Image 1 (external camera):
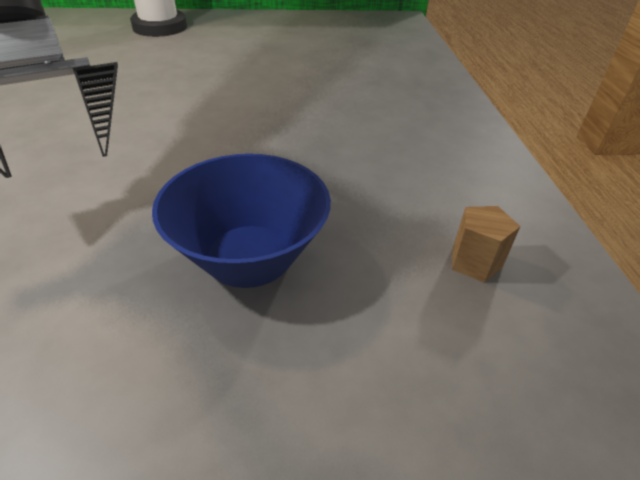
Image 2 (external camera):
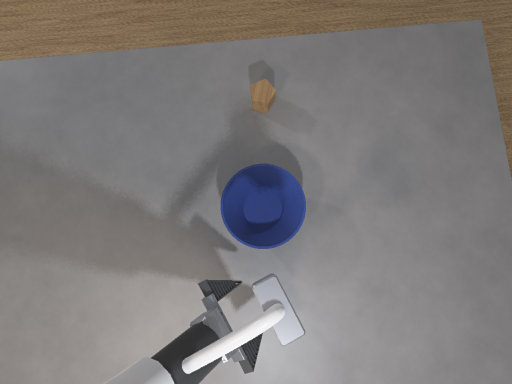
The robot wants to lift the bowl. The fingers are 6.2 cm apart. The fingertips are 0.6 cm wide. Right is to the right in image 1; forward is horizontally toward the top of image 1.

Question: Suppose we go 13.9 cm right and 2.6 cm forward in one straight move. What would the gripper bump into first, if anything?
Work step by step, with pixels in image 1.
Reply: Path of the gripper's tip: (58, 166) to (250, 152)
Height above the table: 6.9 cm to 6.9 cm
Nothing is in the way.
Answer: Nothing
